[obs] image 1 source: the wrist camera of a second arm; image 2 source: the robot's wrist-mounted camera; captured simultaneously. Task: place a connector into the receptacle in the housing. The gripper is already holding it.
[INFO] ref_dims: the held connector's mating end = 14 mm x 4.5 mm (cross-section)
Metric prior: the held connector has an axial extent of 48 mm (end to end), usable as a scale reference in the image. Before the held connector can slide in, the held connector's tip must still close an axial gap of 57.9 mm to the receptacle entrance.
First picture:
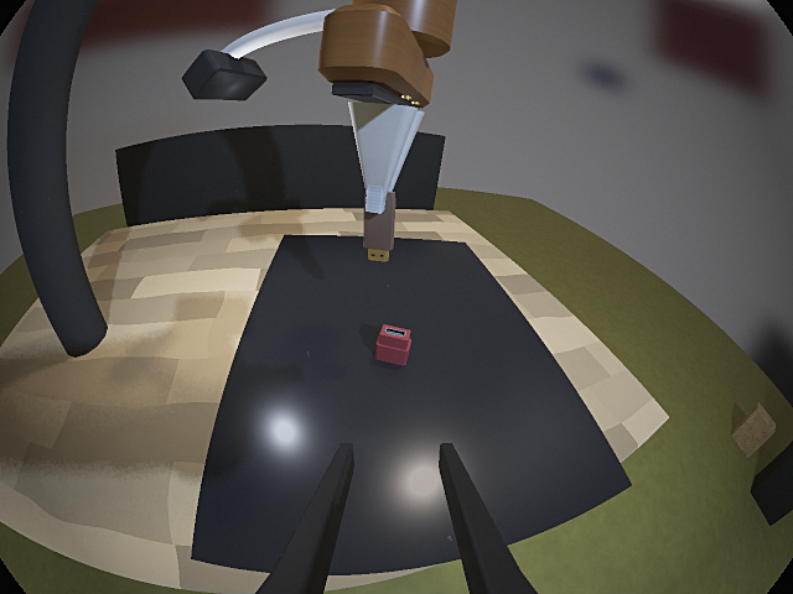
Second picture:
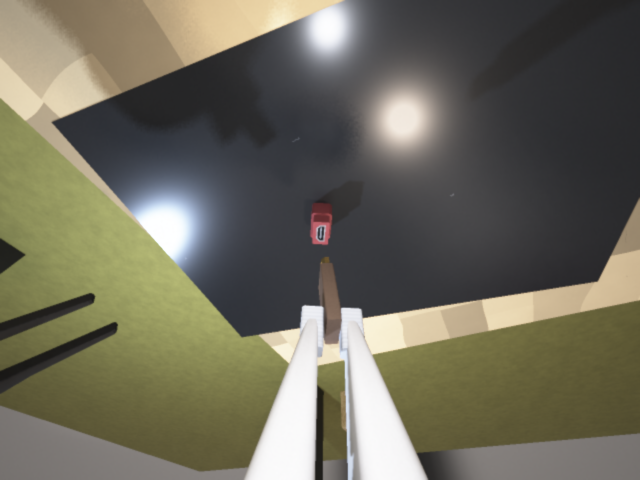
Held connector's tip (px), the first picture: [378, 260]
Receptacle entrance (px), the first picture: [395, 332]
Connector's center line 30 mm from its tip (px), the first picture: [379, 217]
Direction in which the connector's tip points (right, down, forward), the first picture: [-0.05, 0.89, 0.46]
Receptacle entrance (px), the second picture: [320, 233]
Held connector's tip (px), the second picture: [324, 265]
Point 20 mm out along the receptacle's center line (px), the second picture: [320, 249]
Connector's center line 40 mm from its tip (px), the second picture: [331, 318]
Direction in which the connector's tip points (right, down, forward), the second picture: [-0.07, -0.56, 0.82]
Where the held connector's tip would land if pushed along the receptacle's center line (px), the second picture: [324, 213]
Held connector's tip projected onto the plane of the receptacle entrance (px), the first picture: [371, 325]
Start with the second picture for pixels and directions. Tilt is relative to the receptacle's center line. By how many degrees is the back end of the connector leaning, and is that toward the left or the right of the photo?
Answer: 5.4°, toward the right.
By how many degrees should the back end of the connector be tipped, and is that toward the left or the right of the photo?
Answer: 5.4°, toward the left.
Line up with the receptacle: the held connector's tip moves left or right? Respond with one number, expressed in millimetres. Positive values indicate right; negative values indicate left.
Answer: -3
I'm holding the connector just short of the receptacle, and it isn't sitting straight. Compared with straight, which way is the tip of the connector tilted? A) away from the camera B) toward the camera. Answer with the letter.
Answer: A
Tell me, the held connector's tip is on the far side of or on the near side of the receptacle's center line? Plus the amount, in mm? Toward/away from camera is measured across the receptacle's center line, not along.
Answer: Near side, 20 mm
